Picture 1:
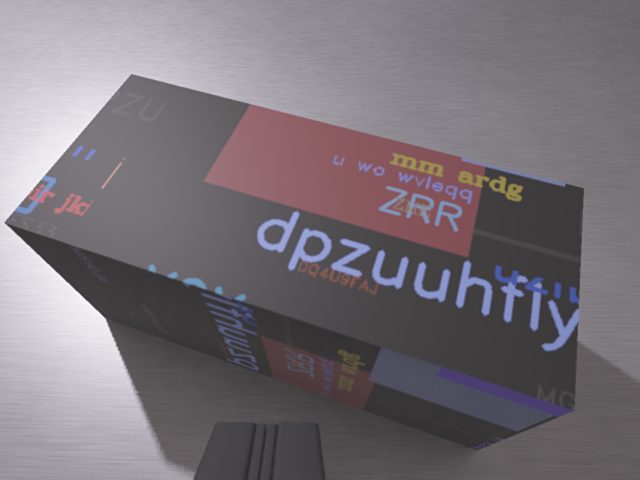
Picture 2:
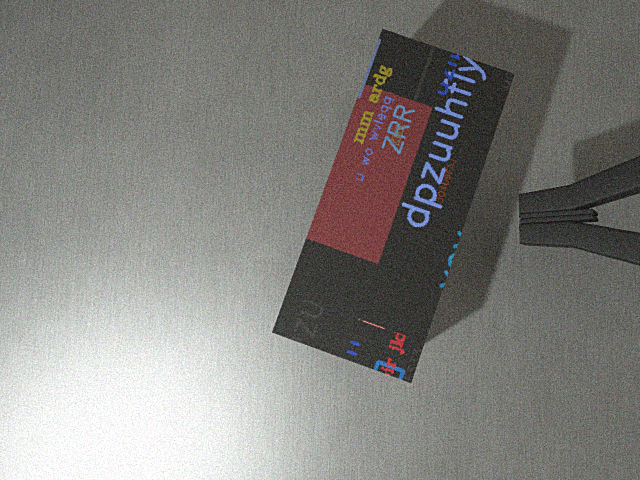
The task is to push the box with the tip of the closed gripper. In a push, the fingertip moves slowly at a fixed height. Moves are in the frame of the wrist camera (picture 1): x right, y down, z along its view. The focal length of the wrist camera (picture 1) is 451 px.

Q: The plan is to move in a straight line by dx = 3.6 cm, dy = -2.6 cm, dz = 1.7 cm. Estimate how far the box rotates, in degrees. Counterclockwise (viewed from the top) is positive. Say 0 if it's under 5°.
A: 16
